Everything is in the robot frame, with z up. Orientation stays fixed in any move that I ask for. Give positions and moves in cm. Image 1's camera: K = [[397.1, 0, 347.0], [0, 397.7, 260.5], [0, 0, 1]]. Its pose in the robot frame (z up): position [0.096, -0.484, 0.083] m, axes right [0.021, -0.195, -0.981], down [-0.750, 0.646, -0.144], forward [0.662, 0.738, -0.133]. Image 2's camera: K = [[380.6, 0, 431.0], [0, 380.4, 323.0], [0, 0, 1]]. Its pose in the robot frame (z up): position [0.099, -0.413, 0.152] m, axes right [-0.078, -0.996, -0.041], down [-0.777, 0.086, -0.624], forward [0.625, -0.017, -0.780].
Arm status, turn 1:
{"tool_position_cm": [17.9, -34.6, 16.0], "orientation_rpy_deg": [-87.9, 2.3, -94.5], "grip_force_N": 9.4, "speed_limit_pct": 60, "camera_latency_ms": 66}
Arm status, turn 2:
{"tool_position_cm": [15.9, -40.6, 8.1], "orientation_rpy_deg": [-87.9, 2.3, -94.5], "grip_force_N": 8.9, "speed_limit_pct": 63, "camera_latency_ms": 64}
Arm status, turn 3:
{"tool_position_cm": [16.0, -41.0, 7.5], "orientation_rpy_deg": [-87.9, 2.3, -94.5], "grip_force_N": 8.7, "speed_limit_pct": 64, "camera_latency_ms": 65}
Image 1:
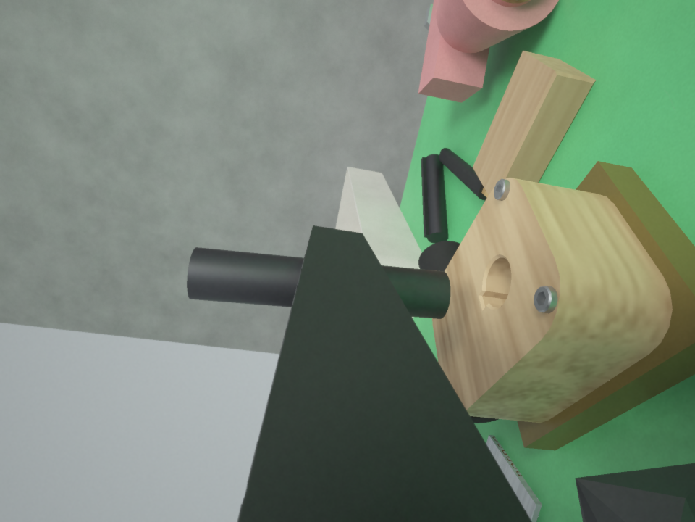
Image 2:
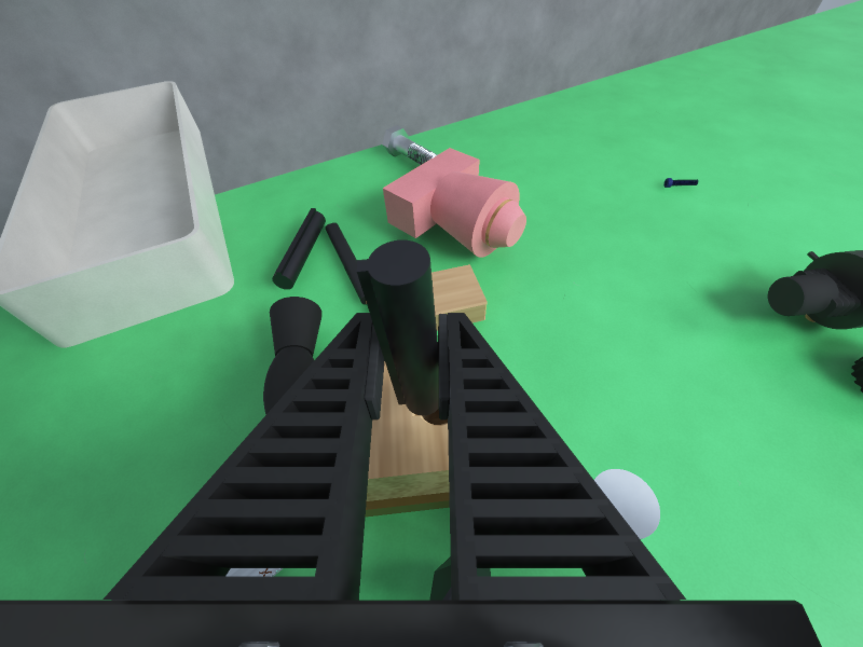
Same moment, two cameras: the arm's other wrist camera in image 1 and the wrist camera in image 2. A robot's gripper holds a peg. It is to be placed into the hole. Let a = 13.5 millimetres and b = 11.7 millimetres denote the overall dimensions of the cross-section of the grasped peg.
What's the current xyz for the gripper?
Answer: [16.0, -41.0, 7.5]
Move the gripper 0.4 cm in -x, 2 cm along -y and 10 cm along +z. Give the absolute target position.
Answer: [15.6, -43.0, 17.5]
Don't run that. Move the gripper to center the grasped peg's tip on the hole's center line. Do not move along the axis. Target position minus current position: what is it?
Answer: [0.3, -0.4, 0.0]
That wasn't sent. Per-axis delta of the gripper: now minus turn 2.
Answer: [0.1, -0.4, -0.6]
